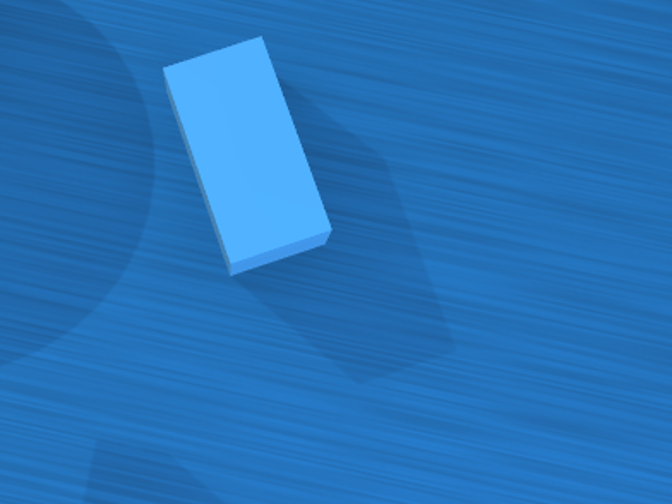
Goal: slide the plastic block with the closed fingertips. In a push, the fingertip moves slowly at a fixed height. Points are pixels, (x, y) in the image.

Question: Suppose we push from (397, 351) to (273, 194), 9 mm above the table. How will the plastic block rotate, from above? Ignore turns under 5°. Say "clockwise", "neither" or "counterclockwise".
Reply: neither
